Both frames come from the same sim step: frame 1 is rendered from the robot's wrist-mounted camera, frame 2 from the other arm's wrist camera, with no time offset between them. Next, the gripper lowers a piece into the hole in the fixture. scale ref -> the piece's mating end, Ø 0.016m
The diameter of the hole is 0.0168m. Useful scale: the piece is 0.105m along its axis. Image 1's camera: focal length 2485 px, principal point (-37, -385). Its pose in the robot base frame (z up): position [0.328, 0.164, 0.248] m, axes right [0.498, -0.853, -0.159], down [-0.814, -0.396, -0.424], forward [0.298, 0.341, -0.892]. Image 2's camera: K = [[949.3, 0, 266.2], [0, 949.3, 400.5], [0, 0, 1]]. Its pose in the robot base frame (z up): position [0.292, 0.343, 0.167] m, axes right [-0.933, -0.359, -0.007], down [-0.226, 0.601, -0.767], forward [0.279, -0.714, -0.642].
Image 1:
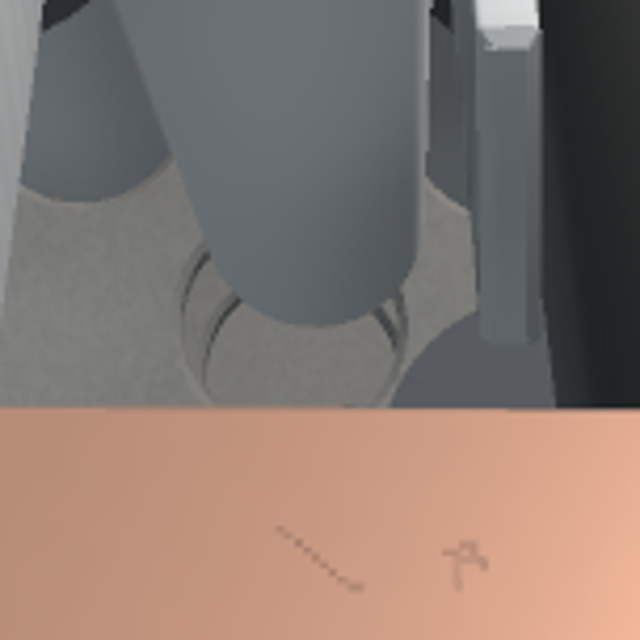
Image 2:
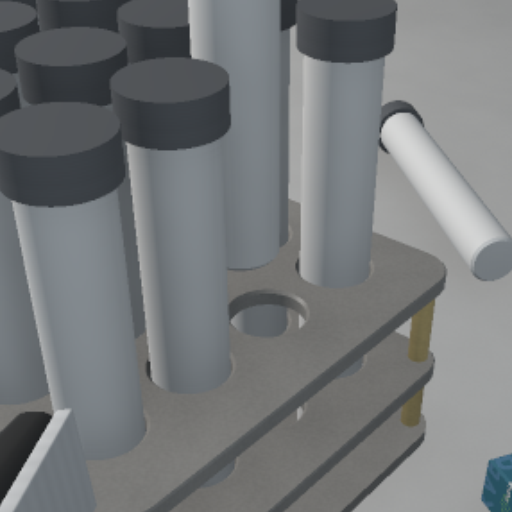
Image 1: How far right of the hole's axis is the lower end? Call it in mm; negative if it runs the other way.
+2.6

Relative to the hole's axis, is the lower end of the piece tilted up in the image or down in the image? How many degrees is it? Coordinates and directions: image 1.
0 degrees

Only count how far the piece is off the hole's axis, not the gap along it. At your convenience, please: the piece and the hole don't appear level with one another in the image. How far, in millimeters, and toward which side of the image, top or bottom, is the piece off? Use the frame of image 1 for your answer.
Toward the top, 5.1 mm

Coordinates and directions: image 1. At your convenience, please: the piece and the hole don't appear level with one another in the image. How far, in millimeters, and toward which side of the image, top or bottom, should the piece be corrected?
Toward the bottom, 5.1 mm

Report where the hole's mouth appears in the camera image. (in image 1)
(288, 322)

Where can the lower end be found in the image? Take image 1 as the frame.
(312, 217)

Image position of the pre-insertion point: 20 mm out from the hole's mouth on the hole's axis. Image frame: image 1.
(276, 273)

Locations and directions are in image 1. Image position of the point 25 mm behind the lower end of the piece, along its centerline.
(299, 135)

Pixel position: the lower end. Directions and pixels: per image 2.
(241, 252)

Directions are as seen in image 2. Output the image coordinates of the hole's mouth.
(267, 312)

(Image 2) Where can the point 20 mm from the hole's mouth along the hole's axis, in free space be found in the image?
(267, 230)

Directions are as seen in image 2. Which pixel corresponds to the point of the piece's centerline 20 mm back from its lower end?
(238, 163)

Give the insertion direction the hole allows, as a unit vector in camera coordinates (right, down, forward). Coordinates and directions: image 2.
[0.01, 0.77, 0.64]

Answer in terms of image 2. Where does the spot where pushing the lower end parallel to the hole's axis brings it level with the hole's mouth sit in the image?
(242, 307)

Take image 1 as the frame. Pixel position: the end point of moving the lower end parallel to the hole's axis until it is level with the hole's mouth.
(318, 254)

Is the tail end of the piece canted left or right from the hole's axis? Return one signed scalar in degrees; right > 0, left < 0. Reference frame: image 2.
0

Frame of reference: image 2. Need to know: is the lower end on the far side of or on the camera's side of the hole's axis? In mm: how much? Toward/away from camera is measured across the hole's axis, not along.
1.9 mm to the far side

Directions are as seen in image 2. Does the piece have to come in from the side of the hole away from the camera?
Yes
